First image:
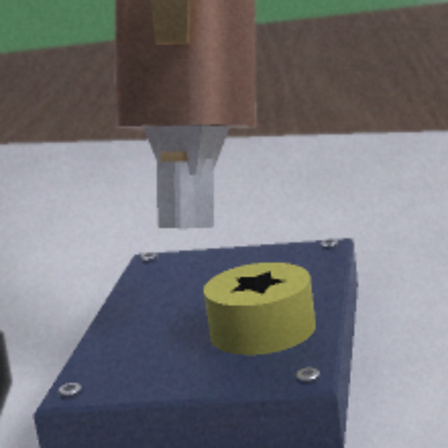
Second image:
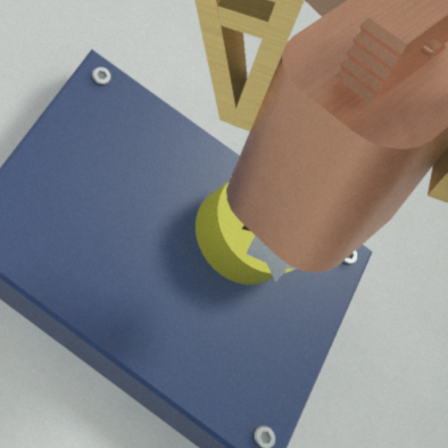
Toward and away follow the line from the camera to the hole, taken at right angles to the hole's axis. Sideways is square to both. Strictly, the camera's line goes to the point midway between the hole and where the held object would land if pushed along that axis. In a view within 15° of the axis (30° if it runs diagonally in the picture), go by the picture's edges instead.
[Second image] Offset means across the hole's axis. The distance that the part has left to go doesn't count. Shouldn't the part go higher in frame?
Yes
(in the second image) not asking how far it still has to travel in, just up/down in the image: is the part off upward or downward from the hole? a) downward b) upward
a
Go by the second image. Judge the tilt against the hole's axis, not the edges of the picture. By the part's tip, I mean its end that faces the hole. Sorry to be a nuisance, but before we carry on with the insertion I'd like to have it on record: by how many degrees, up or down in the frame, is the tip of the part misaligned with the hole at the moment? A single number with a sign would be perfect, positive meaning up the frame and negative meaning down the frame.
-17°
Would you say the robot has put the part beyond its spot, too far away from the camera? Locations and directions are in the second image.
No
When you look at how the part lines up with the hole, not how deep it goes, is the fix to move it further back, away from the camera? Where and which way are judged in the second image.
Yes
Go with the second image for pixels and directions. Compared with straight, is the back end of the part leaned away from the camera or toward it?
Toward the camera
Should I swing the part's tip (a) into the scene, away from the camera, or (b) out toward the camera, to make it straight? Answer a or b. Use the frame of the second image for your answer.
b
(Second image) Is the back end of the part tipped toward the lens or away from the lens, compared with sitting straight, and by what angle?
Toward the lens, 5°
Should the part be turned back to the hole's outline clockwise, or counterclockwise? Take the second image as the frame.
counterclockwise
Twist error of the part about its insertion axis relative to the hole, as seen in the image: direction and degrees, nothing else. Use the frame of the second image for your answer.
clockwise 20°
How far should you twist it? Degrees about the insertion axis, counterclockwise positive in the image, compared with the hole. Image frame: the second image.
+20
